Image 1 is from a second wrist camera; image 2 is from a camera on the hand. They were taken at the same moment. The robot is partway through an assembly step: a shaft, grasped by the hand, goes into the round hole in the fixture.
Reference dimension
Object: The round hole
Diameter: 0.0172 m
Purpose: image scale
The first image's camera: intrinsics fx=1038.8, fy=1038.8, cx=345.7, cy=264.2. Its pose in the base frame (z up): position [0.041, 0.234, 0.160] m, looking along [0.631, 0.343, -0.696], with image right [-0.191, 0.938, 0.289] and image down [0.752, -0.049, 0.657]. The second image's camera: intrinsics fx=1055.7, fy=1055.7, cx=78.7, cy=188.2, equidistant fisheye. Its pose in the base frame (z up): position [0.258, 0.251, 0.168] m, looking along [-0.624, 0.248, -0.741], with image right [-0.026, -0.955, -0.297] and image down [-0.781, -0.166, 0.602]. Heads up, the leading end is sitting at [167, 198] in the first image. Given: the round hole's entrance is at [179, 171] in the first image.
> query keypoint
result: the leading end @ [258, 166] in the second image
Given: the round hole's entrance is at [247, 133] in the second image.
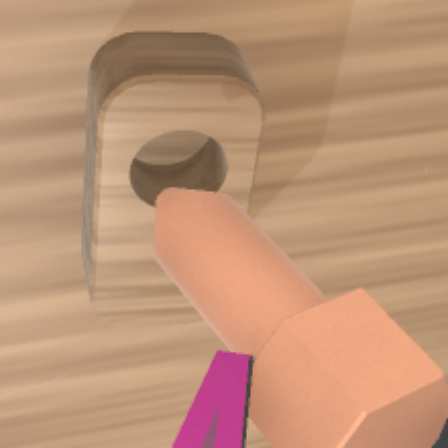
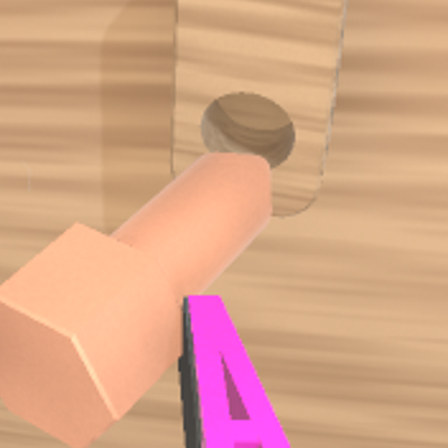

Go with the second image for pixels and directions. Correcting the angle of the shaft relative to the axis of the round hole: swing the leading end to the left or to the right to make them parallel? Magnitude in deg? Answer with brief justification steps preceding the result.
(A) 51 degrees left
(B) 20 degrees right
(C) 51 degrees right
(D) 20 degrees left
Leading end at [258, 166]
50 mm back along its center line: [80, 336]
If it were straight, that would be at [195, 381]
The difference has a component of 125.2 px to the left
At about 7.17 px/mm, that's 125.2 / 7.17 = 17.5 mm
Its back end leans asin(17.5 / 50) = 20° that way, so its leading end points to the right
Answer: D
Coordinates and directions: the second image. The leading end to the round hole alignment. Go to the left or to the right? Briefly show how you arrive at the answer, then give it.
Leading end at [258, 166], round hole at [247, 133]
Gap along the axis ≈ 8.4 mm
Pushed straight in, it lands at [266, 139]
Its miss has a component of 20.0 px to the right
Scale that way ≈ 5.61 px/mm
Offset = 20.0 / 5.61 = 3.6 mm
Answer: Left
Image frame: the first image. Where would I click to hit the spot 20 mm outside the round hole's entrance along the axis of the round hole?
[201, 245]
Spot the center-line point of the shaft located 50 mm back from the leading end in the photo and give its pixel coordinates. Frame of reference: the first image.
[346, 401]
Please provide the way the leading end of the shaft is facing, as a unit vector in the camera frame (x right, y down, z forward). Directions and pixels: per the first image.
[-0.60, -0.61, 0.52]
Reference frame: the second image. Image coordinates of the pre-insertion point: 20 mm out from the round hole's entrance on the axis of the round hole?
[226, 202]
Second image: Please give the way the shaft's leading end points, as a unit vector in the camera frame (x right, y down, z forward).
[0.61, -0.49, 0.62]
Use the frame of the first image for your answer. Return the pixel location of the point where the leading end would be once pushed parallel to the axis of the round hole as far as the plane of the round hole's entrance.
[159, 168]
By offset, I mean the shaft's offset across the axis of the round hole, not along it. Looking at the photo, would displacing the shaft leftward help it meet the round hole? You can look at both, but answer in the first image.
No
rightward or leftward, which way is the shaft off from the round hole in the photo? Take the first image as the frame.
leftward
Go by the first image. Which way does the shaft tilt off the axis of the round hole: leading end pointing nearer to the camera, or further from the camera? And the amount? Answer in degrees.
Nearer, 7 degrees
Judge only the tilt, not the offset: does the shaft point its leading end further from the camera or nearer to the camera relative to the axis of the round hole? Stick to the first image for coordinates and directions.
Nearer
